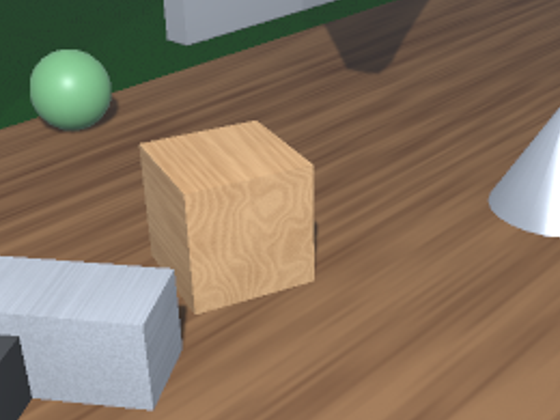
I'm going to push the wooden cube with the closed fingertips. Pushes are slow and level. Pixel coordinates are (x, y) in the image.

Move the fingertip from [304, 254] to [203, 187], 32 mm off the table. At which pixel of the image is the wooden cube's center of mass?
[227, 212]

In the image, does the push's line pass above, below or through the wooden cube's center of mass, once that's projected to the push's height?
Below it

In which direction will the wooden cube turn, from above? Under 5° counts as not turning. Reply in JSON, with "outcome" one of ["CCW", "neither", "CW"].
{"outcome": "CW"}
